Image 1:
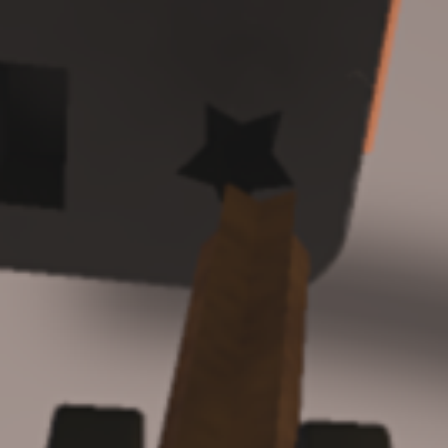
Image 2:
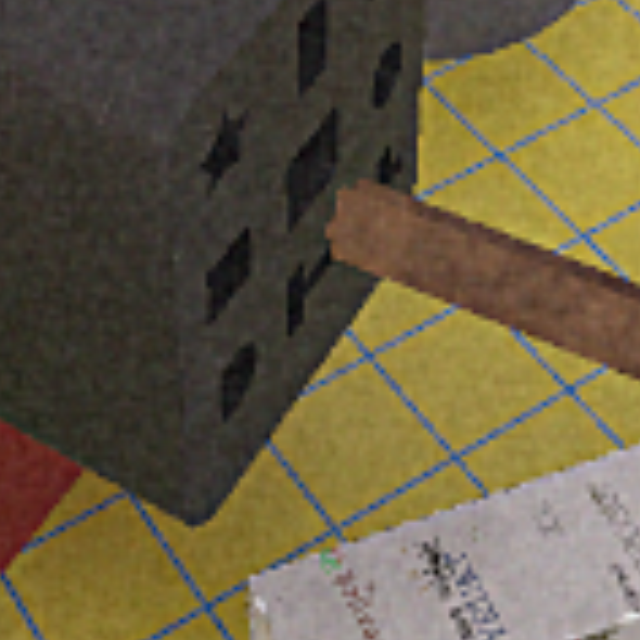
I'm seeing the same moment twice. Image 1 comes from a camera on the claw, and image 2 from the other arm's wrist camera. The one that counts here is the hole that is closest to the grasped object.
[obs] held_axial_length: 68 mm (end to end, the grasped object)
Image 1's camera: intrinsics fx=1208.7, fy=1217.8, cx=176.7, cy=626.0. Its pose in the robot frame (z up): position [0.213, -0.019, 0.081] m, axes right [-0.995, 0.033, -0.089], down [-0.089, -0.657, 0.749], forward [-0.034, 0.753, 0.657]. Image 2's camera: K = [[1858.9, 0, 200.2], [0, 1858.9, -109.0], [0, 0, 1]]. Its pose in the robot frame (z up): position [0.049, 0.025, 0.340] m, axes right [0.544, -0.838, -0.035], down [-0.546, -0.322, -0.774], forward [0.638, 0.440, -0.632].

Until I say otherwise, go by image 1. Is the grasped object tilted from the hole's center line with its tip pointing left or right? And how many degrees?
right, 4 degrees
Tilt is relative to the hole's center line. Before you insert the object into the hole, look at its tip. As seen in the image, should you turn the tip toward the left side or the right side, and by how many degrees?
The left side, 4 degrees
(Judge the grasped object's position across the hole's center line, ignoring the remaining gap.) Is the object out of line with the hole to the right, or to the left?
right
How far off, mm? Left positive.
-2.1 mm
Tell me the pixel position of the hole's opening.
(237, 159)
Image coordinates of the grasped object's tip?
(257, 231)
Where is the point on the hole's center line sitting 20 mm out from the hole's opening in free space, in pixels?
(238, 227)
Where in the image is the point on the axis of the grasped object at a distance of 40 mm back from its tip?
(231, 419)
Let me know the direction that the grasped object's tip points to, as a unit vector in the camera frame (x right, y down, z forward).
[0.10, -0.64, 0.76]
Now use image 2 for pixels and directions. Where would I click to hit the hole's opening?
(225, 149)
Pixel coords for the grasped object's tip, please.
(339, 214)
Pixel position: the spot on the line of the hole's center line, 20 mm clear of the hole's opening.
(342, 202)
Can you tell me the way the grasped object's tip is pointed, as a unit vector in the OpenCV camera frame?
[-0.88, -0.29, 0.39]
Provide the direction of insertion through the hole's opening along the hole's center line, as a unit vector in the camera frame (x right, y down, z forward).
[-0.84, -0.32, 0.44]
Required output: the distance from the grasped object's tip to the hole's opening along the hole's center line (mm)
20.7 mm
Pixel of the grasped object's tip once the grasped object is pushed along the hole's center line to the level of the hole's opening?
(217, 158)
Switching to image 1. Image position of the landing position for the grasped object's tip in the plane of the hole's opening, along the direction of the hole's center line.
(254, 161)
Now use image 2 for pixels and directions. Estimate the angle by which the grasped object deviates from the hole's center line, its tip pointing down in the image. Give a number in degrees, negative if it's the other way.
3
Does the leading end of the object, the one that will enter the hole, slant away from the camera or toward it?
toward
